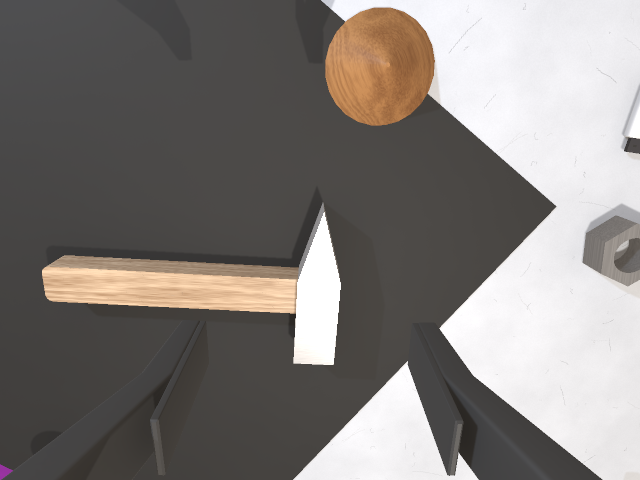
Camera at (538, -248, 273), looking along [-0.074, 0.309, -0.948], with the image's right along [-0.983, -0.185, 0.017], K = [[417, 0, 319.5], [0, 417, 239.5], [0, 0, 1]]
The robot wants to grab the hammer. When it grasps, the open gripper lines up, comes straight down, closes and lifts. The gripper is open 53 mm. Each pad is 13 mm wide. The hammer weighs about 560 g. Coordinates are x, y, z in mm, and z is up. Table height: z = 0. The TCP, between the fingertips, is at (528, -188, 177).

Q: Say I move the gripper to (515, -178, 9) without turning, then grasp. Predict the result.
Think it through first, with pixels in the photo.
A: Open fingertips: (287, 217) and (368, 218)
Their height above the table: 9 mm
Way in: clear.
The fingers overlap it by 19 mm from their tips.
Width at the pads: 8 mm
Once gripped, the pads press on it about 15° from head-on.
Weight: about 560 g
Center of mass: (304, 297), 56 mm horizontally from the middle of where it's gripped
That's more twist than the pads can resist.
Answer: It swings in the fingers, since they grip too far from its center of mass.
